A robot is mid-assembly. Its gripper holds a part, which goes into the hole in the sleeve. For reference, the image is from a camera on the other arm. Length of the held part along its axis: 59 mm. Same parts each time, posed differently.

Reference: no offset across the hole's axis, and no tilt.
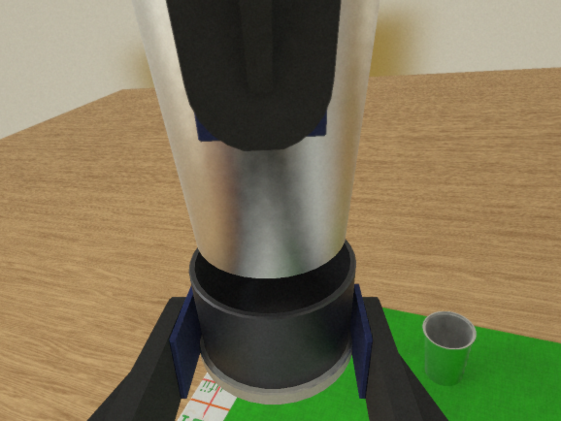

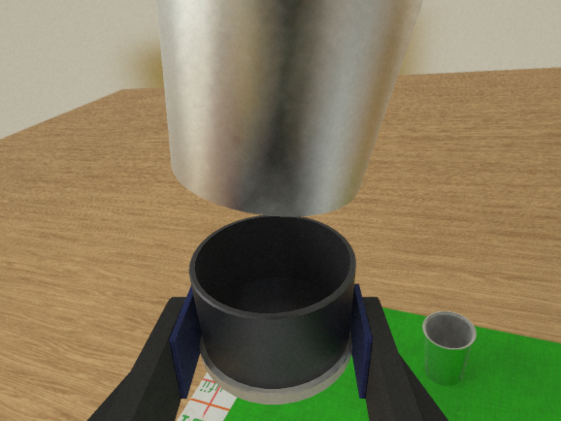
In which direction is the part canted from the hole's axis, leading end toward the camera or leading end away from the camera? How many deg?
0°

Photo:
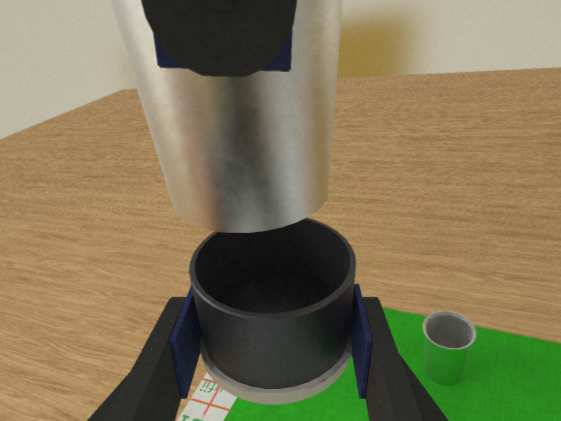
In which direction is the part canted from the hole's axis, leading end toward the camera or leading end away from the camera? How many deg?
Toward, 2°

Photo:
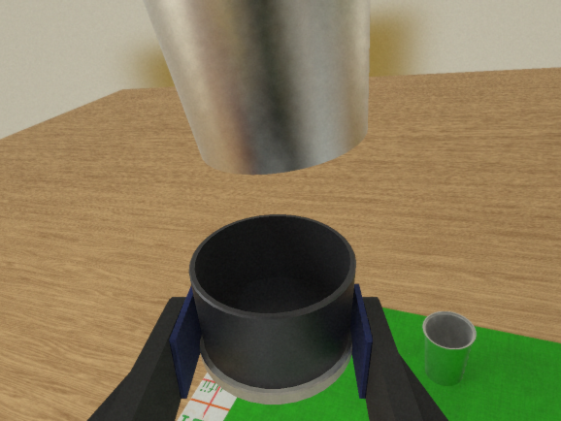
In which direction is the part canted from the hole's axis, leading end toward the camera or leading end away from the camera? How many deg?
0°

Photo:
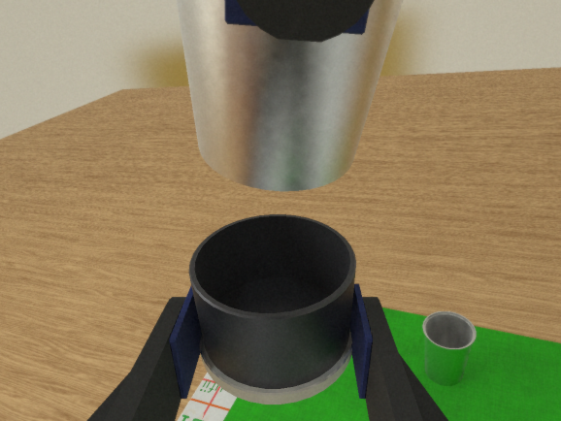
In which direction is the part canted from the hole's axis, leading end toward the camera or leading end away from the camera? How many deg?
Away, 10°
